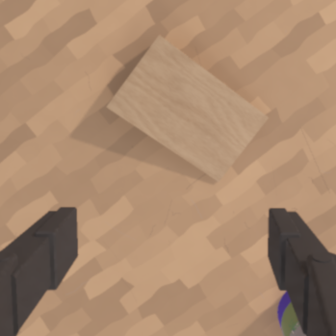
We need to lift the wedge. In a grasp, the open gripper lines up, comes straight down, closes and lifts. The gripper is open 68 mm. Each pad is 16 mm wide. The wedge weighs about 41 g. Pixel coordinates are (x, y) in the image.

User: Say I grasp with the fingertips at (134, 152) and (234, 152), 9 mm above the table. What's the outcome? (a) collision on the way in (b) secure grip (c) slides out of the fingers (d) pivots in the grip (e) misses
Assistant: c
